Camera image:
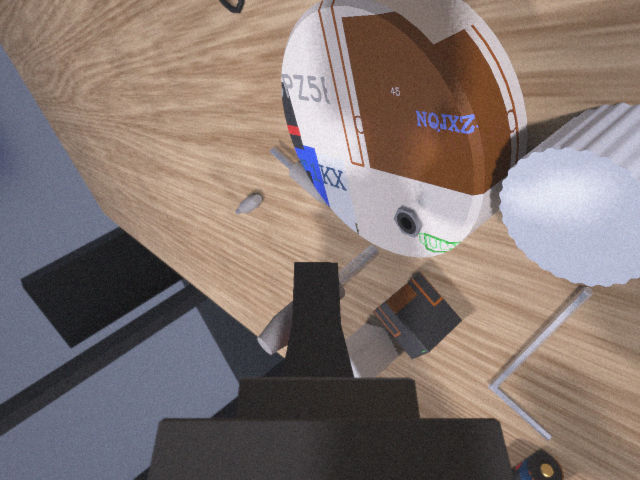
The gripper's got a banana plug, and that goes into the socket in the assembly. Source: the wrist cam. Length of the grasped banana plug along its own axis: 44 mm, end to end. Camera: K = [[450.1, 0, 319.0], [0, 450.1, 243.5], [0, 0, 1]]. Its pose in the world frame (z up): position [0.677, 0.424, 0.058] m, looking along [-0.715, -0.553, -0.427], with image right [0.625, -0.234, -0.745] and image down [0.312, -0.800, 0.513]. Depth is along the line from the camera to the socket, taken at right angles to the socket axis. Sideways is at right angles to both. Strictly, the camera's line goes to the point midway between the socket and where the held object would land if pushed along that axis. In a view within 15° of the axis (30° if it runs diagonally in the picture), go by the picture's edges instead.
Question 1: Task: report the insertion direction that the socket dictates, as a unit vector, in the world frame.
[0.00, 0.00, -1.00]
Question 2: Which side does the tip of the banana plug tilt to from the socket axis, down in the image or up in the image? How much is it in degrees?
4° up
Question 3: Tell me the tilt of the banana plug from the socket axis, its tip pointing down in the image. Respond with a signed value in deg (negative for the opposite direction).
-4
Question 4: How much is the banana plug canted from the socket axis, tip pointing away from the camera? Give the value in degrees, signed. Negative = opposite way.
1
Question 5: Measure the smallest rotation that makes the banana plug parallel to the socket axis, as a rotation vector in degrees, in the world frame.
[-2, -4, 0]
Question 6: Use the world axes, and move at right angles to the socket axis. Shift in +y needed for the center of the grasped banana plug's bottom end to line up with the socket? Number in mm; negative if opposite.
0
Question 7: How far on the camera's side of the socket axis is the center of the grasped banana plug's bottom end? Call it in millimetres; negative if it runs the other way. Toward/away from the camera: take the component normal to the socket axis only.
0
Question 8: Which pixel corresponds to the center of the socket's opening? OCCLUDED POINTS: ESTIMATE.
x=406, y=223
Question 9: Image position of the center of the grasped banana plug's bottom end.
x=374, y=249
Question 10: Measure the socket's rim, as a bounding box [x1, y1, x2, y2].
[400, 216, 411, 229]
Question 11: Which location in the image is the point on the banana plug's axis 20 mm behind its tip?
x=329, y=289
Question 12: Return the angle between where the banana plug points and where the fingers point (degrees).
45
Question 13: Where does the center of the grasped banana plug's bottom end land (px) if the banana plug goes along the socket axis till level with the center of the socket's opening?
x=408, y=224
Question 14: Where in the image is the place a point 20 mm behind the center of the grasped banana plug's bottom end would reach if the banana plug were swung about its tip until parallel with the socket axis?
x=325, y=286
